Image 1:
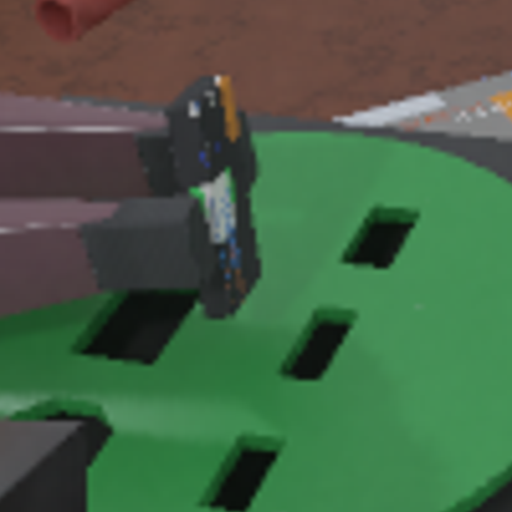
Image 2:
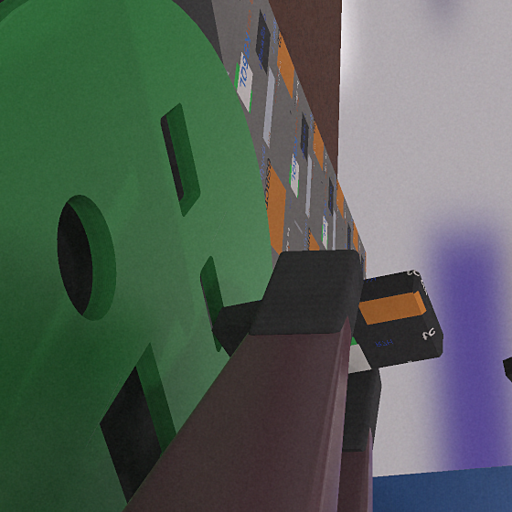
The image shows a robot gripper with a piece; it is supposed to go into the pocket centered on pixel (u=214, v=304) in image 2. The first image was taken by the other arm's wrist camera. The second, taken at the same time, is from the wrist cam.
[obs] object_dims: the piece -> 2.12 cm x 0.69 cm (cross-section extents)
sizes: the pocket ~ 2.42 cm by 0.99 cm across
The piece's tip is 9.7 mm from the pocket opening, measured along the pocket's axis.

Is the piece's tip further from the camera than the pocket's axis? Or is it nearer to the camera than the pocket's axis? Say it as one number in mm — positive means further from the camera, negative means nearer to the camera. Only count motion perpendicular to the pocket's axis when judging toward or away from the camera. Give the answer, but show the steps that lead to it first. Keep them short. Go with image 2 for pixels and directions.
Image 2: tip at [235, 350], pocket at [214, 304]
Image 1: tip at [234, 298], pocket at [318, 342]
Let g be the gap along the axis, d the offset away from image 2's camera, and s the offset downward in image 2
s ≈ 10.9 mm
In image 2 it looks 4.4 mm out along the axis: 0.94 g + 0.33 d - 0.01 s = 4.4
In image 1 it looks 12.2 mm out along the axis: 0.78 g - 0.56 d - 0.27 s = 12.2
Solving: g = 9.6 mm, d = -13.7 mm
Answer: -13.7
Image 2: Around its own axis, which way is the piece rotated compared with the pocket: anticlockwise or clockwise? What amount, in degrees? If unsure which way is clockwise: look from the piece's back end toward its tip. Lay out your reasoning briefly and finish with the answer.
Across its tip, its midline runs from [231, 359] to [238, 340]
Matched to the pocket, that would run from [230, 358] to [239, 342]
So it's rolled about 9° anticlockwise
Answer: anticlockwise, 9 deg
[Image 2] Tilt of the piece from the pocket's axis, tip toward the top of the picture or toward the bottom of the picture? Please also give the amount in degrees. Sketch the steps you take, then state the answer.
Tip at [235, 350]
30 mm back along its center line: [361, 326]
If it were straight, that would be at [368, 340]
The difference has a component of 15.4 px toward the top of the picture
At about 4.63 px/mm, that's 15.4 / 4.63 = 3.3 mm
Its back end leans asin(3.3 / 30) = 6° that way, so its tip points toward the bottom of the picture
Answer: down, 6 deg
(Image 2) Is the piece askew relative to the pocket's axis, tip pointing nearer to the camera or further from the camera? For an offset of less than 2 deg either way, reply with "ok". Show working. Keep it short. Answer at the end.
If it were straight, the piece would be seen about 72° from end-on
It's seen about 60° from end-on
Its back end leans 72 - 60 = 12° nearer to the camera, so its tip points further from the camera
Answer: further
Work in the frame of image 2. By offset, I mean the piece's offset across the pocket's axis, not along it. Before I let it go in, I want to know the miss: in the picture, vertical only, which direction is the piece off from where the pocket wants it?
Down
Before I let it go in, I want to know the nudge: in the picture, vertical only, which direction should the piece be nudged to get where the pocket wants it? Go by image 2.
Up
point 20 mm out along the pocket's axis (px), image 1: [306, 267]
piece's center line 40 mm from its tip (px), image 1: [202, 117]
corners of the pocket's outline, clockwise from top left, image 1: [317, 305], [360, 310], [319, 382], [274, 376]
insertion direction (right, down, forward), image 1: [0.06, 0.81, 0.58]
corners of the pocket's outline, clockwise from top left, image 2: [211, 252], [229, 330], [217, 355], [198, 274]
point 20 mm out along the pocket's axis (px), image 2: [295, 298]
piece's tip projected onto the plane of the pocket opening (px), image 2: [191, 353]
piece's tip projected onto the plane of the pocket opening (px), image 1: [241, 333]
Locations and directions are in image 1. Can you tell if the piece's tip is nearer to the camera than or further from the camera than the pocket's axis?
further
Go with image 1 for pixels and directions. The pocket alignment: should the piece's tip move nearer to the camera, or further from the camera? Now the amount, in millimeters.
nearer, 8.0 mm
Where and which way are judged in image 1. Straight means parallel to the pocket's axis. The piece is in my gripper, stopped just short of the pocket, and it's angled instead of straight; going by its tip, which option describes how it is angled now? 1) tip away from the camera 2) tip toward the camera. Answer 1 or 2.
2
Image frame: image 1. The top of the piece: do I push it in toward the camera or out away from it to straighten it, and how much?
In toward the camera, 13 degrees
